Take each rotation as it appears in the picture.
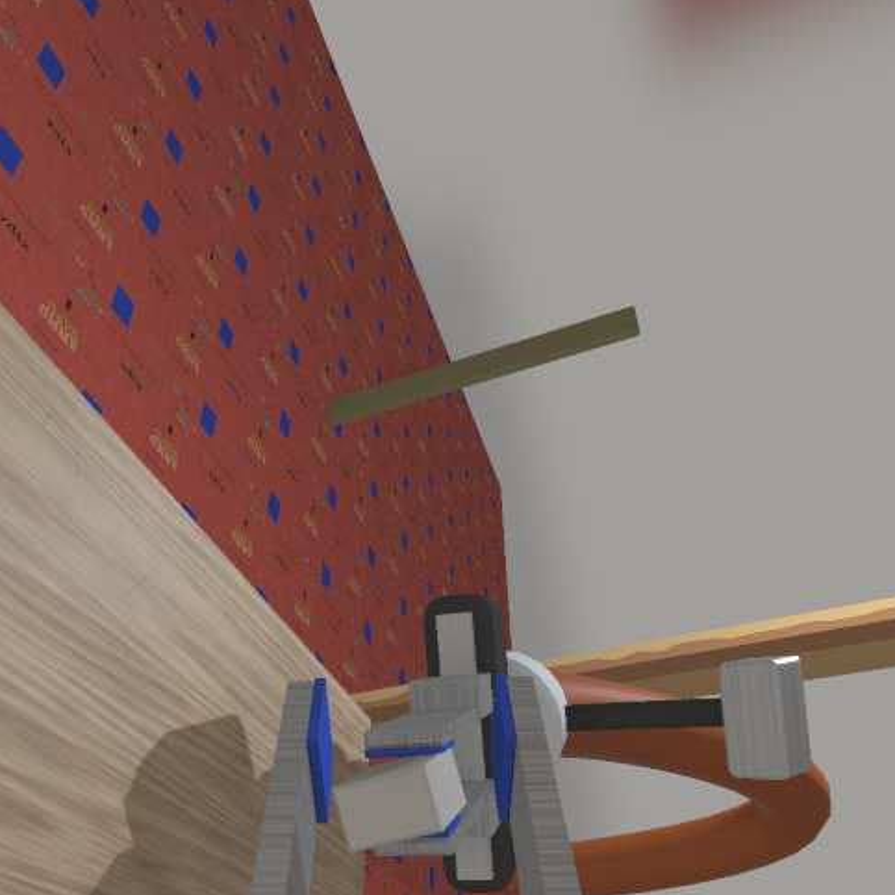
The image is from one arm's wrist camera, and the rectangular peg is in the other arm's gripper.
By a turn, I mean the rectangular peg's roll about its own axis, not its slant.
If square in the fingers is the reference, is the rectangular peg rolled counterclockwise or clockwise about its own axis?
Counterclockwise
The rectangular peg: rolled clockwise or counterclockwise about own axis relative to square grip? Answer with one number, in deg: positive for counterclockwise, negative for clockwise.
11
